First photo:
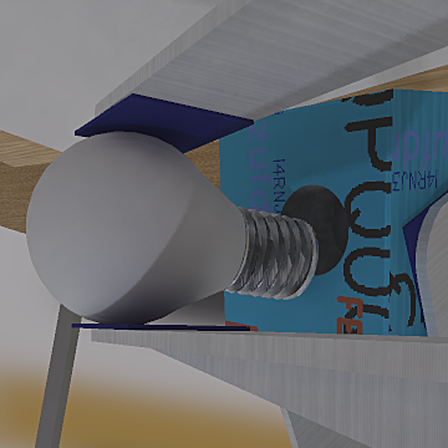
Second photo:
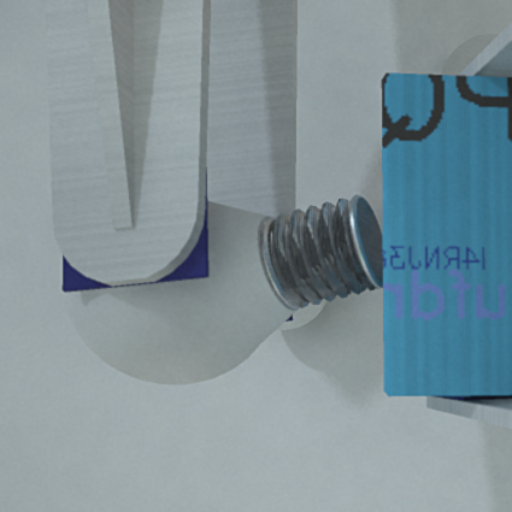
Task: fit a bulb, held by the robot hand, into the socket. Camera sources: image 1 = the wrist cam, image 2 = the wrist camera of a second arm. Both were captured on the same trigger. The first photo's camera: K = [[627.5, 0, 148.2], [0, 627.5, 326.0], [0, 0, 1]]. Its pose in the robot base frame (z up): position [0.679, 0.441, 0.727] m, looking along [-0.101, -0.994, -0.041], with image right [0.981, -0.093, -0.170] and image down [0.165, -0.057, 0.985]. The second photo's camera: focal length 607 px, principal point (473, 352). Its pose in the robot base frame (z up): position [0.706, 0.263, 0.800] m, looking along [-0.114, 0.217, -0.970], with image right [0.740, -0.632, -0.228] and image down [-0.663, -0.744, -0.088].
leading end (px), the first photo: (294, 260)
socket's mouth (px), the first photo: (311, 230)
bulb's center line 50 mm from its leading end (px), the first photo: (56, 219)
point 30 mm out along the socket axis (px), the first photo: (194, 244)
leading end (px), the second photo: (373, 241)
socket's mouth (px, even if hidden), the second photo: (389, 234)
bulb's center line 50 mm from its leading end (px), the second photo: (116, 305)
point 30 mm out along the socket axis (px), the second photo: (219, 232)
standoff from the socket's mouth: 2.5 mm
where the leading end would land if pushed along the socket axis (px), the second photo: (388, 241)
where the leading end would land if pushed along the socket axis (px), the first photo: (302, 258)
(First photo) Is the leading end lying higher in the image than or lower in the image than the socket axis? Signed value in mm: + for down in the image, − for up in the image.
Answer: 5.4
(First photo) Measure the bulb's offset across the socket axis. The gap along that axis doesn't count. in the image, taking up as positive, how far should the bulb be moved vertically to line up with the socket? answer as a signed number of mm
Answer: +5.4 mm
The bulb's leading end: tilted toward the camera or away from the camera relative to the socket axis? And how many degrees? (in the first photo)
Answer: toward, 10°
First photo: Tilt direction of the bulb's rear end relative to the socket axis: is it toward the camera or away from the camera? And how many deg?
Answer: away, 10°
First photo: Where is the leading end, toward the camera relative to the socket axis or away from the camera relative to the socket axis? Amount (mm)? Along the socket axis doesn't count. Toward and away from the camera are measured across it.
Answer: away, 3.2 mm
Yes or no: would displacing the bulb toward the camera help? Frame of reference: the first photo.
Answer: Yes
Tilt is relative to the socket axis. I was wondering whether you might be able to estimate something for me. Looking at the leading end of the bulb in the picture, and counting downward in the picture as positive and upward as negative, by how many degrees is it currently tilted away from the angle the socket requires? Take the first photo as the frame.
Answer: +15°
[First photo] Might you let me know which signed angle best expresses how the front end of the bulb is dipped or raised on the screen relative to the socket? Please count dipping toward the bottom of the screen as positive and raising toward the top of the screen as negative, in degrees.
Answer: +15°
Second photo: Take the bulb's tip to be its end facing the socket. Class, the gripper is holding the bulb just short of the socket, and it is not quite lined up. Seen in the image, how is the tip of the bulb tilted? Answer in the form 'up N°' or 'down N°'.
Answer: up 14°
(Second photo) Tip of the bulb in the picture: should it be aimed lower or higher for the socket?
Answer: lower
